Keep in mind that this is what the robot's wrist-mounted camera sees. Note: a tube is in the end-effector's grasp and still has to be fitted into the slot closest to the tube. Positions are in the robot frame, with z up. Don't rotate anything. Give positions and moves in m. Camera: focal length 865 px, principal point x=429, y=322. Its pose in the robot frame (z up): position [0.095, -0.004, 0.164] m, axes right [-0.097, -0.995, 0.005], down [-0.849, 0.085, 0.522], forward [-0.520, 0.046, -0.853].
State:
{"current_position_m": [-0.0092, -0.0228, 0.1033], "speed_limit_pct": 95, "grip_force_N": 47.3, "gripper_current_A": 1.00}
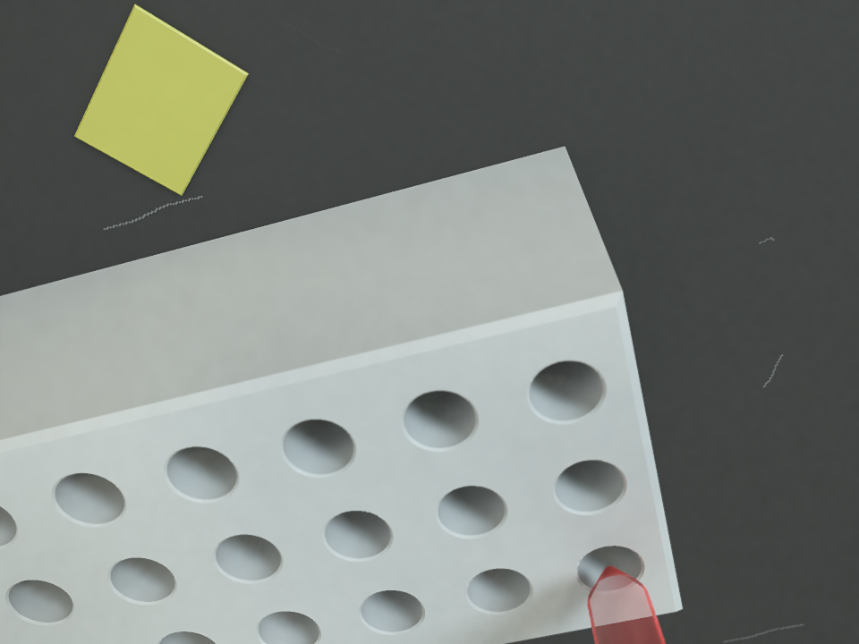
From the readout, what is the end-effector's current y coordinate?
-0.0228

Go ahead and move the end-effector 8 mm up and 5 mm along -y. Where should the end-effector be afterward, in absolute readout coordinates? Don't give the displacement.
[-0.0092, -0.0278, 0.1113]

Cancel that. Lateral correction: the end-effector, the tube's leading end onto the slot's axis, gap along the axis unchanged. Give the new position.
[-0.0093, -0.0228, 0.1033]
